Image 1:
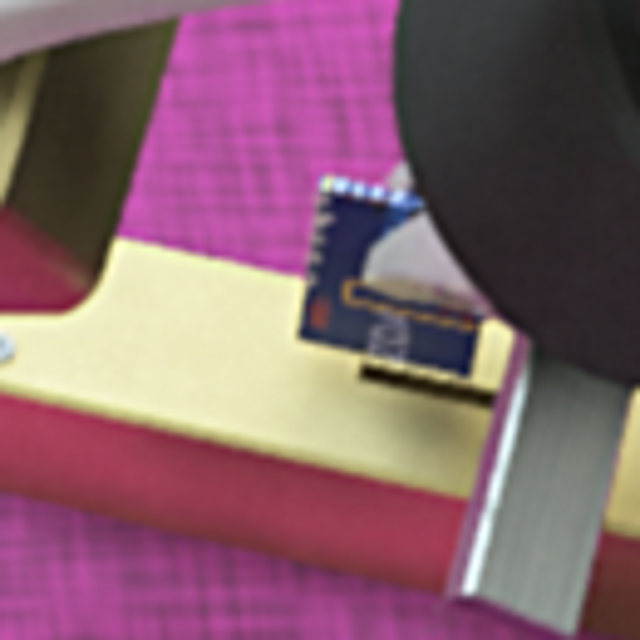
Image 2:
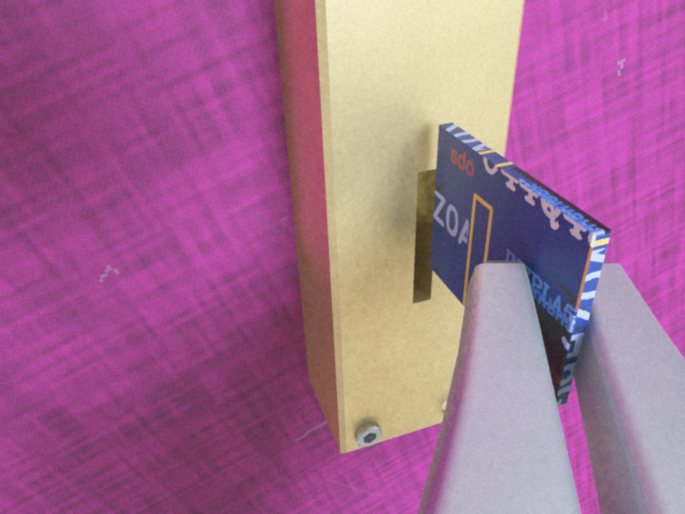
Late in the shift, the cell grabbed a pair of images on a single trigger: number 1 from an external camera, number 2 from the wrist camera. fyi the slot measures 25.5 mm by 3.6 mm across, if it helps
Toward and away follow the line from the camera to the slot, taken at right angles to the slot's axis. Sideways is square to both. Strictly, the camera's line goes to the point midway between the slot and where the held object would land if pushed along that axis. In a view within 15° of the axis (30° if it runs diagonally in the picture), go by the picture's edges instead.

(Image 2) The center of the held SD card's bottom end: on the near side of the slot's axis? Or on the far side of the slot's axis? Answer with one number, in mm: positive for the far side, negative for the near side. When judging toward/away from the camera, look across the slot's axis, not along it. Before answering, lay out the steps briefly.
Image 2: leading end at [439, 199], slot at [424, 240]
Image 1: leading end at [384, 355], slot at [452, 391]
Let g be the gap along the axis, d the offset away from image 2's camera, and s the offset to the right in image 2
s ≈ 6.2 mm
In image 2 it looks -3.1 mm out along the axis: 0.66 g + 0.75 d - 0.04 s = -3.1
In image 1 it looks -9.8 mm across the axis (right is positive): 0.78 d - 0.63 s = -9.8
Solving: g = 4.3 mm, d = -7.6 mm
Final answer: -7.6
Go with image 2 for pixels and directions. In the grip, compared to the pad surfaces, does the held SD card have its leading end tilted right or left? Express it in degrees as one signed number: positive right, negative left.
-19
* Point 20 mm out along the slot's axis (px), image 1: [472, 296]
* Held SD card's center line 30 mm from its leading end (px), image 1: [411, 210]
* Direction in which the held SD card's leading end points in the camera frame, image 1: [0.00, 0.65, 0.76]
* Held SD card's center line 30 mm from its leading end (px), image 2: [567, 318]
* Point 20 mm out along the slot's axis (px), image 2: [489, 311]
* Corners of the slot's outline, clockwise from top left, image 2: [417, 172], [439, 168], [430, 299], [412, 304]
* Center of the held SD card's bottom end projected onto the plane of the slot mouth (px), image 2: [427, 187]
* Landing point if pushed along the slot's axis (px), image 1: [380, 375]
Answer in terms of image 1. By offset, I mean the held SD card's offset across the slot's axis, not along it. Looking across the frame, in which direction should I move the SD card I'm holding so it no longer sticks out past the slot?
To the right.
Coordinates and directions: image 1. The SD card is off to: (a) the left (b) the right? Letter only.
a
